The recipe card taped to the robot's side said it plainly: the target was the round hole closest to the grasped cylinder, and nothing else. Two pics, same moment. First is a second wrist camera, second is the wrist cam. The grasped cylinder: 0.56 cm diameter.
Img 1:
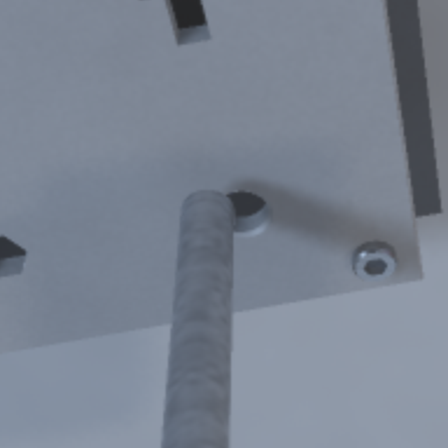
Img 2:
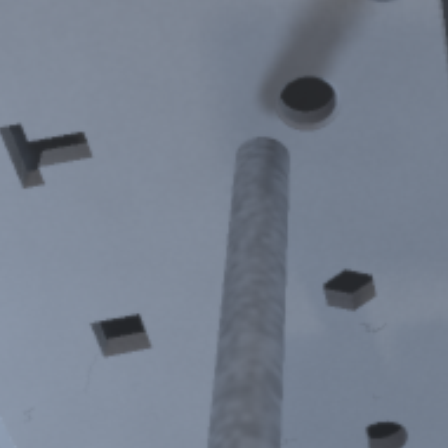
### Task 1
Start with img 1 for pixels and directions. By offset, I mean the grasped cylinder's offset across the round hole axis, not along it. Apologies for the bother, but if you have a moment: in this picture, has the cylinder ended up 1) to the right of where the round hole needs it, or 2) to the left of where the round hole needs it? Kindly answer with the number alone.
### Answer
2
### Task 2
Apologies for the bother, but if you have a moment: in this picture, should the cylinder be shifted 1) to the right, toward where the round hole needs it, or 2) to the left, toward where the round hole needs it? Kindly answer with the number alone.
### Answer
1
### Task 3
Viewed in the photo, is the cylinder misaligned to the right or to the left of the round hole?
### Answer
Left
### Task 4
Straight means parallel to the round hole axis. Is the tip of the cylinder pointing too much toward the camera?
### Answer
No
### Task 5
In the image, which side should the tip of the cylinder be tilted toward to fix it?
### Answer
Left
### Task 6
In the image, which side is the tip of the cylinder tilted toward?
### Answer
Right
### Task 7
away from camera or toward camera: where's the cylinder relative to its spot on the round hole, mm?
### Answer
toward camera, 4.9 mm
